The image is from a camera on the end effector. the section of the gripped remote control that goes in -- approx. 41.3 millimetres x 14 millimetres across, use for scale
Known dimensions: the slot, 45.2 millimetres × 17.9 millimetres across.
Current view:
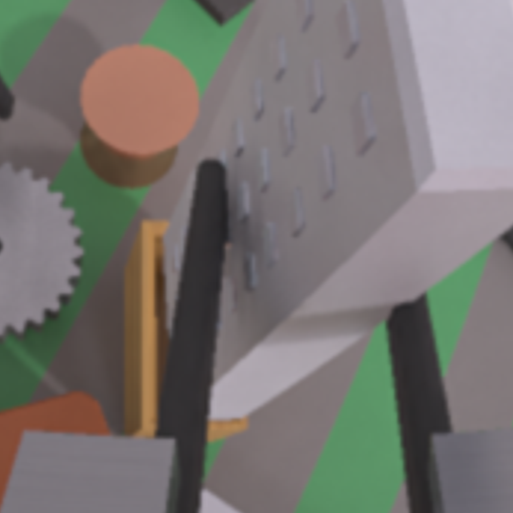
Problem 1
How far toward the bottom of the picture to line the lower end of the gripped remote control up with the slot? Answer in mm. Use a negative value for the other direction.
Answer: -5

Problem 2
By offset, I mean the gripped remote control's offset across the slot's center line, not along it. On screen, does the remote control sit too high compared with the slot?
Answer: No

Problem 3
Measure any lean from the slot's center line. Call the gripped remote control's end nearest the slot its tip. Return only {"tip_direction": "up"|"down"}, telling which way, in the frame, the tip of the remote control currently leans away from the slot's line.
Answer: {"tip_direction": "down"}

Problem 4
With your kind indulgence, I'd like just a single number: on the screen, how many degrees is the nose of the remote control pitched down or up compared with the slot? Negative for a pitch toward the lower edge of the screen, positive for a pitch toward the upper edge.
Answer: -3°

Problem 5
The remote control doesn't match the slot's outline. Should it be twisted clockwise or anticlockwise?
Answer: clockwise

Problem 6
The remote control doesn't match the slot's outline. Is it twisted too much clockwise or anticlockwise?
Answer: anticlockwise

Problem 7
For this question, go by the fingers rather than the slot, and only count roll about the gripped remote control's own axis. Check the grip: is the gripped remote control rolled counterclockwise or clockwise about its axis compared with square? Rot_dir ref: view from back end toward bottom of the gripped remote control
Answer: Counterclockwise

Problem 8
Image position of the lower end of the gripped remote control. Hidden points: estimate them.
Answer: (199, 327)

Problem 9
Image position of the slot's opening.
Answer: (193, 324)

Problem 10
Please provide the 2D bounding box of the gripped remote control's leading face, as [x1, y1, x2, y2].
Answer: [169, 243, 232, 414]

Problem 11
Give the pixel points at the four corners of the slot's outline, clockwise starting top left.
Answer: (155, 233), (227, 236), (233, 415), (156, 415)

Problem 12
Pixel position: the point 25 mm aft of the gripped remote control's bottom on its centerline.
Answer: (222, 297)

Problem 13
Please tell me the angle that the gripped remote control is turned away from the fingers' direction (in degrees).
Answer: 57 degrees

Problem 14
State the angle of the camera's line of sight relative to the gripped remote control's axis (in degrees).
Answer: 17 degrees

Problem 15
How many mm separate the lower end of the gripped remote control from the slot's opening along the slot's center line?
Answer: Unclear from nearly end-on: probably 21 to 46 mm. A side view would settle it.

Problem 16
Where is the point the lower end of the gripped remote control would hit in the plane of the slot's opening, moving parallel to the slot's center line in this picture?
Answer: (183, 344)
